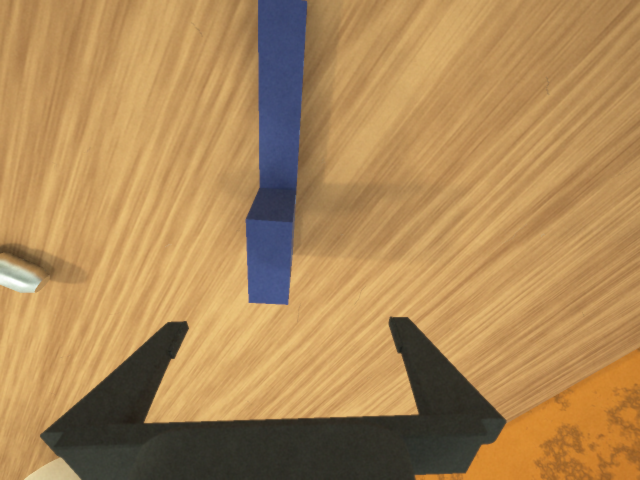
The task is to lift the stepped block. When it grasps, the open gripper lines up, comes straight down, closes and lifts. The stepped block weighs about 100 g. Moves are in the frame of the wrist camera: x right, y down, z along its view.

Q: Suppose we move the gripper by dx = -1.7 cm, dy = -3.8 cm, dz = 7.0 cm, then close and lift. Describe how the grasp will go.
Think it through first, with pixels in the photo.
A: Open fingertips: [210, 237] and [339, 236]
Their height above the table: 2.8 cm
Way in: clear.
The fingers overlap it by 3.1 cm from their tips.
Width at the pads: 2.5 cm
Once gripped, the pads press on it about 5° from head-on.
Weight: about 100 g
Center of mass: [275, 212], 1.6 cm horizontally from the middle of where it's gripped
The pads can hold that.
Answer: It's held firmly, and lifts cleanly.

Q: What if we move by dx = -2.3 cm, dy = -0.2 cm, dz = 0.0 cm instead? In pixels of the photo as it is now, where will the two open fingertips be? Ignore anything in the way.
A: [134, 319] and [336, 315]

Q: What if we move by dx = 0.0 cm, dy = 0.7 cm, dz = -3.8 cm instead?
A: [130, 383] and [417, 376]

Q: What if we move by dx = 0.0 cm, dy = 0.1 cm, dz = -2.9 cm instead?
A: [147, 352] and [409, 346]

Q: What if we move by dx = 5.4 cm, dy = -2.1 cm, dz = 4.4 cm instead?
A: [315, 266] and [461, 264]
